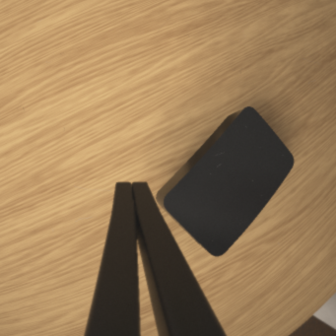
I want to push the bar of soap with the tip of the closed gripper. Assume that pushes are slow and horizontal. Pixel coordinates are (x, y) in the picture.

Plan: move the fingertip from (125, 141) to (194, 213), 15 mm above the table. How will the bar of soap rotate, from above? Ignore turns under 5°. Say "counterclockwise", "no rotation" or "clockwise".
counterclockwise
